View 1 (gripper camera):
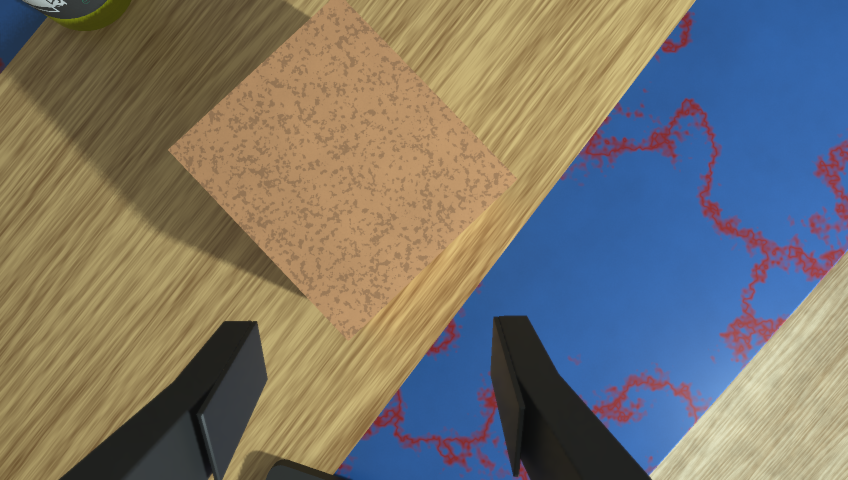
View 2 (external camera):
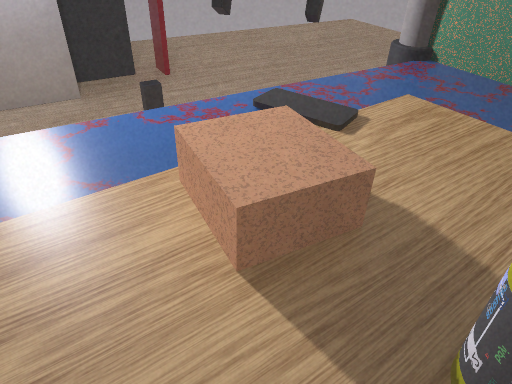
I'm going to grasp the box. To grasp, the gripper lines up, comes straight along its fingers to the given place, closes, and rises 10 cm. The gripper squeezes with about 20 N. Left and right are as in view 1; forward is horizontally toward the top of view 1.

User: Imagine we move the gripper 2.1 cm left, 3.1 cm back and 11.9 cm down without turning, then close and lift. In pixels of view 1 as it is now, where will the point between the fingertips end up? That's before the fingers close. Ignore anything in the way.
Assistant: (359, 360)

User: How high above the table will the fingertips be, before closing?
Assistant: 2.4 cm

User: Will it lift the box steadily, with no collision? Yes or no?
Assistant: No
